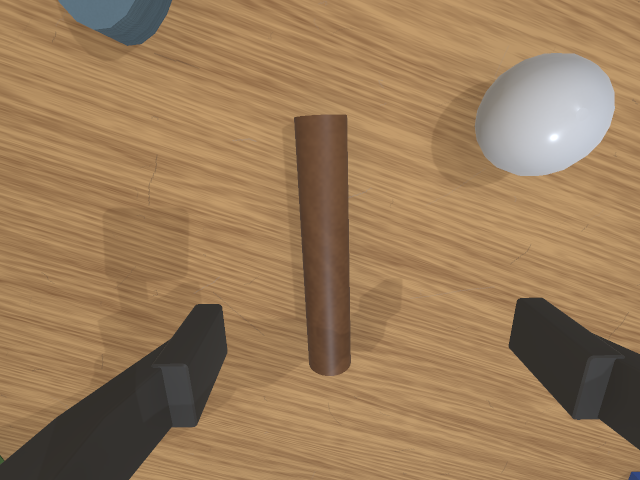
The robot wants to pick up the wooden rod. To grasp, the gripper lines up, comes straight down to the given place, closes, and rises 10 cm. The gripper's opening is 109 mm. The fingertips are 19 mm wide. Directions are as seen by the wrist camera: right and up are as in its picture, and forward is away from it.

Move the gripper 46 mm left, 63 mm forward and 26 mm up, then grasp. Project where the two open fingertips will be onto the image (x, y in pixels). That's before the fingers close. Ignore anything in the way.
[178, 253] and [367, 249]

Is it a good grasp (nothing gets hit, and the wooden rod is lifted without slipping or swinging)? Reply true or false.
true

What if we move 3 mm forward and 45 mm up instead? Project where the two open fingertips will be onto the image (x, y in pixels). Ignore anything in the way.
[227, 213] and [506, 207]

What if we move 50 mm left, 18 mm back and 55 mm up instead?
[53, 176] and [390, 169]

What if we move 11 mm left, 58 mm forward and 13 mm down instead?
[236, 323] and [431, 319]

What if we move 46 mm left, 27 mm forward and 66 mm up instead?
[142, 171] and [377, 166]
